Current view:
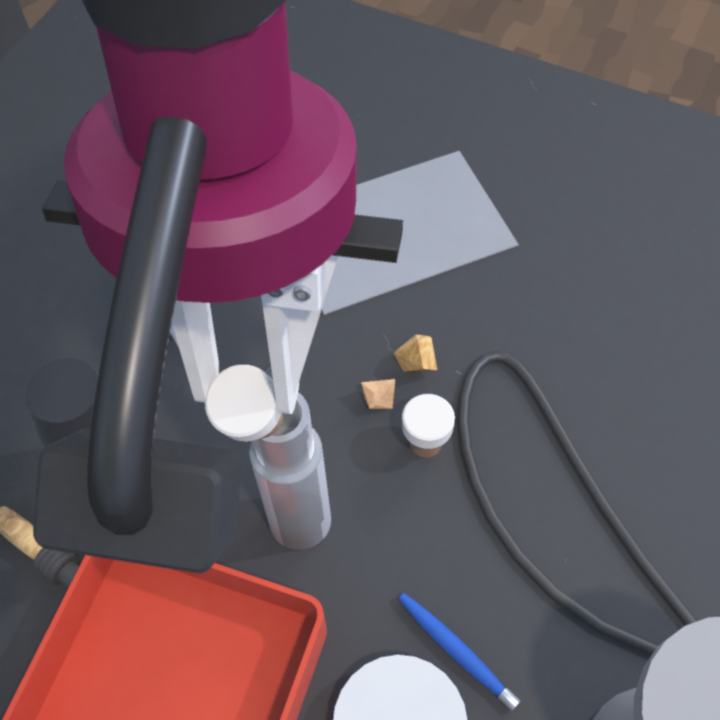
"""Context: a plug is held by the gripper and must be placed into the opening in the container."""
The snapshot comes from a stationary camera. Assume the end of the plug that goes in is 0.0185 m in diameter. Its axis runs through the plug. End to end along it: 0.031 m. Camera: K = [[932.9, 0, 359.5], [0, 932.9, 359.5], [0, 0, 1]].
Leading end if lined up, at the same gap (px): (275, 400)
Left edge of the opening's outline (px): (254, 419)
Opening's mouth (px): (278, 414)
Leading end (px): (261, 416)
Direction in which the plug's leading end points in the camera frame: [0.14, 0.25, 0.96]

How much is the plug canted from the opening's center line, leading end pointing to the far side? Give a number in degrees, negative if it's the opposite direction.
14

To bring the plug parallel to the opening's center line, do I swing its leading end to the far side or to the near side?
Near side

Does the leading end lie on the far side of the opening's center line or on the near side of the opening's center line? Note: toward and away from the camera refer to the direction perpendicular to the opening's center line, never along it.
Near side

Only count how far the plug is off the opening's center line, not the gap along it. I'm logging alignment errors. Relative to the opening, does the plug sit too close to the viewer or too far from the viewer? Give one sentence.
It sits too close to the viewer.
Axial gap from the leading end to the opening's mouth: 12 mm
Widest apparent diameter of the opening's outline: 48 px
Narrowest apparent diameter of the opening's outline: 42 px
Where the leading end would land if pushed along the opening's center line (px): (264, 430)
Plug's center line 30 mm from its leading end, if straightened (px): (252, 378)
